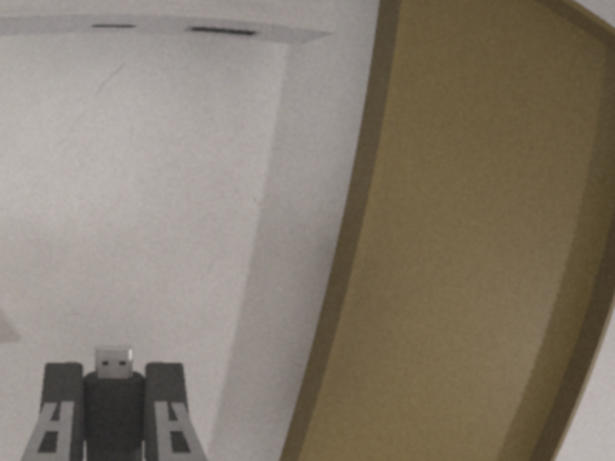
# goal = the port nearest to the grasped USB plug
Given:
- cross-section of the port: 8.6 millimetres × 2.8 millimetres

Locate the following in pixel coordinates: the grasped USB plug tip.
(113, 346)

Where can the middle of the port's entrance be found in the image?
(113, 25)

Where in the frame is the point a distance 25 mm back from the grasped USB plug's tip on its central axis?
(114, 447)

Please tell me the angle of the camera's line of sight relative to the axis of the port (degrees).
79 deg

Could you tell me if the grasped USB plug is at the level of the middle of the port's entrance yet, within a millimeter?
No

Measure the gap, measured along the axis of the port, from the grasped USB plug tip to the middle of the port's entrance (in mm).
67 mm

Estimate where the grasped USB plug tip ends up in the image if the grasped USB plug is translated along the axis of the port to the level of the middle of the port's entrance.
(113, 23)

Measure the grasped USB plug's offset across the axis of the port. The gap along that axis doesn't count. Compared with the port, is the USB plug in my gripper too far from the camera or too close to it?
It's too close to the camera.

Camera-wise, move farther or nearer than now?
Farther

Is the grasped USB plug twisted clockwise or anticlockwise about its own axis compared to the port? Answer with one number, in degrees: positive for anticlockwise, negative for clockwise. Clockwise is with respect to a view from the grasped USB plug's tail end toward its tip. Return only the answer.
2

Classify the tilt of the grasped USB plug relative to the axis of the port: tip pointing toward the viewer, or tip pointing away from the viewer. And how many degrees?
0 deg
